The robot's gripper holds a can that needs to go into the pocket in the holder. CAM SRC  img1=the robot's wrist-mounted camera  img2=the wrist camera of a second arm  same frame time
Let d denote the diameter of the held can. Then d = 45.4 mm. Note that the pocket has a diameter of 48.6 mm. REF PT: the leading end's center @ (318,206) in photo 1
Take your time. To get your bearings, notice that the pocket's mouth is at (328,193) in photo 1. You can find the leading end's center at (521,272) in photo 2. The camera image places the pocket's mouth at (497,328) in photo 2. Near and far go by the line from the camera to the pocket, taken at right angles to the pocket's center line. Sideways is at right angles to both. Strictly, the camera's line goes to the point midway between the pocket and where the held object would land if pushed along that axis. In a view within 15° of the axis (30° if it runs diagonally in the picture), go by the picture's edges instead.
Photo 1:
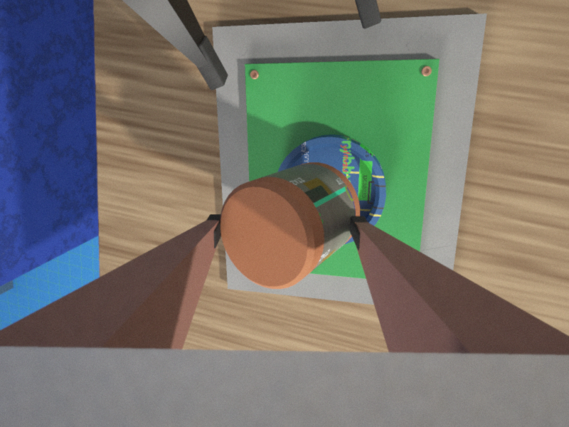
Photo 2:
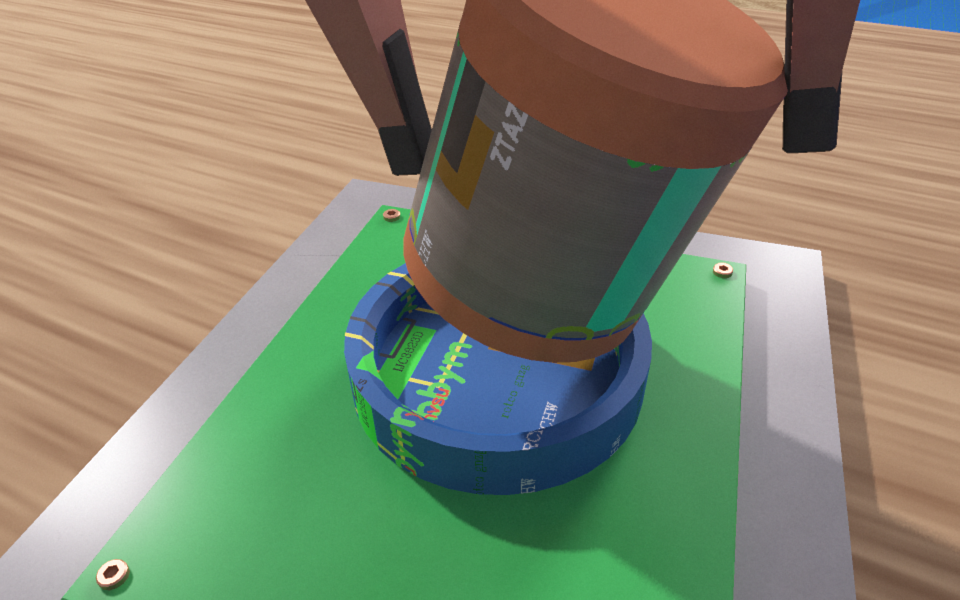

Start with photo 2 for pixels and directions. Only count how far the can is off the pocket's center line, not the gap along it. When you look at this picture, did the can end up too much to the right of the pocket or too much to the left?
right

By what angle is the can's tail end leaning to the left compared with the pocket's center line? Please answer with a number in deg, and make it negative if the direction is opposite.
-17

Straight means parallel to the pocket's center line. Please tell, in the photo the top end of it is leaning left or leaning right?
right

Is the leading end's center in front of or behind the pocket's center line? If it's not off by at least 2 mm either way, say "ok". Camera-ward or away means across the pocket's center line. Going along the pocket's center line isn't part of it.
Behind

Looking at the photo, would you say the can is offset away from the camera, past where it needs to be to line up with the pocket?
Yes

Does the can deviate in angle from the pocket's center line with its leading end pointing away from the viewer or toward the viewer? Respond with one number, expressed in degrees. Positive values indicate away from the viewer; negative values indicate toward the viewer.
5

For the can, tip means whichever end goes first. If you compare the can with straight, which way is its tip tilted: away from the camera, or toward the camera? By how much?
Away from the camera, 5 degrees

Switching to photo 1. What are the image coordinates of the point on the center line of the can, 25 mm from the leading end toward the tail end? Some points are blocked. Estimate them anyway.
(294,219)

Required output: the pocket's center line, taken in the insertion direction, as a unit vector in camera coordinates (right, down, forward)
[0.23, -0.29, 0.93]

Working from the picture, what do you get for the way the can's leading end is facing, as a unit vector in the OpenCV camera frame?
[0.51, -0.26, 0.82]

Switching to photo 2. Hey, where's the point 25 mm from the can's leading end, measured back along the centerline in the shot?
(569,163)

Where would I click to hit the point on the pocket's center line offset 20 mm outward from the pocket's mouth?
(497,244)

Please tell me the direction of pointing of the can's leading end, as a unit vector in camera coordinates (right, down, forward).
[-0.27, 0.68, 0.68]

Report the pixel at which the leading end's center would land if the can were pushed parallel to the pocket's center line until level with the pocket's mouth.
(519,320)

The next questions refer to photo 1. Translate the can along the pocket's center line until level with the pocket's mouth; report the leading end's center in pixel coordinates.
(321,200)
